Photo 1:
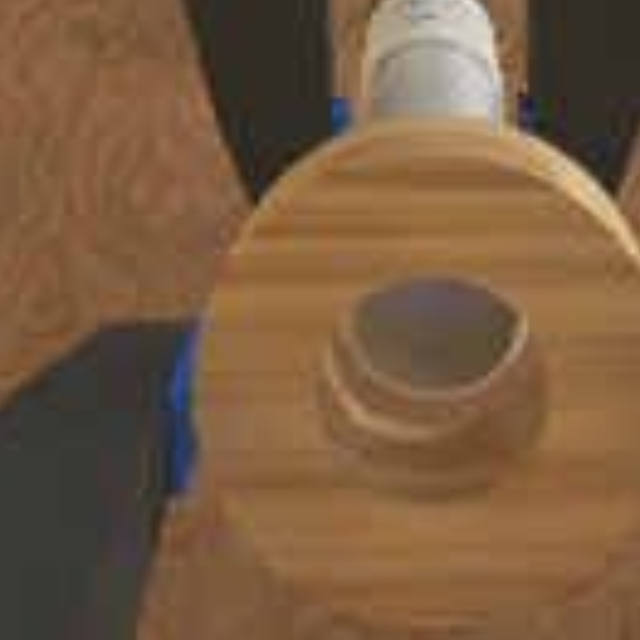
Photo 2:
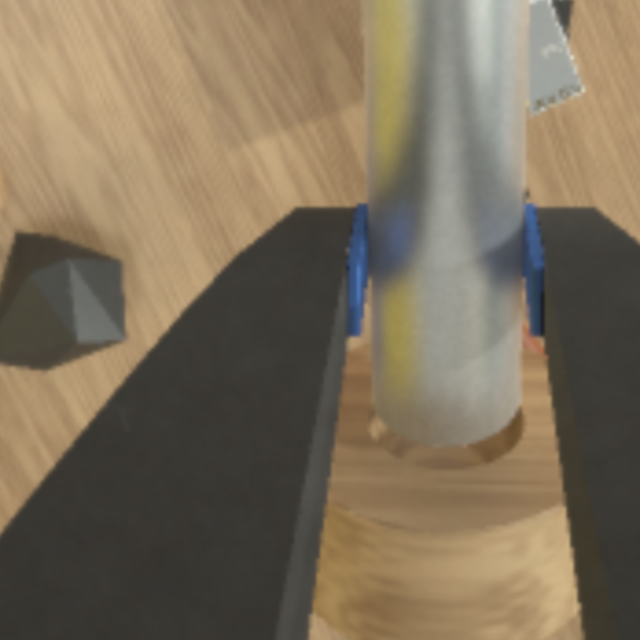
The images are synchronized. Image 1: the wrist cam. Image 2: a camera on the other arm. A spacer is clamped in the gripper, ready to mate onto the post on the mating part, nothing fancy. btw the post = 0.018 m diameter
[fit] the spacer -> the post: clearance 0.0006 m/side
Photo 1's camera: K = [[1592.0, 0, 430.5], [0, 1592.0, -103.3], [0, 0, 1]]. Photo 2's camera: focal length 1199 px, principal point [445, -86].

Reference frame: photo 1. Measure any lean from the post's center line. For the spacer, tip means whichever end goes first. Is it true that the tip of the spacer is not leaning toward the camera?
Yes

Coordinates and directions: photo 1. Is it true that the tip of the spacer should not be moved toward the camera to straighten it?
No

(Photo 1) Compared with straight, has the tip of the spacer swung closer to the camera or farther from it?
farther
